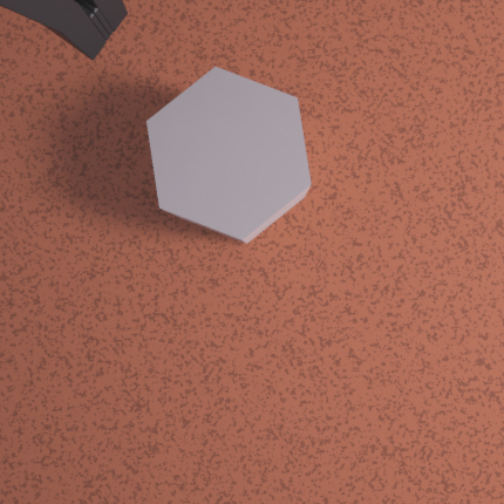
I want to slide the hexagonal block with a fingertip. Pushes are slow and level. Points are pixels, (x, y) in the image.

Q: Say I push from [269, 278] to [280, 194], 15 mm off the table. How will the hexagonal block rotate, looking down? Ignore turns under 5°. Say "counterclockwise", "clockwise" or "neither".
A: counterclockwise
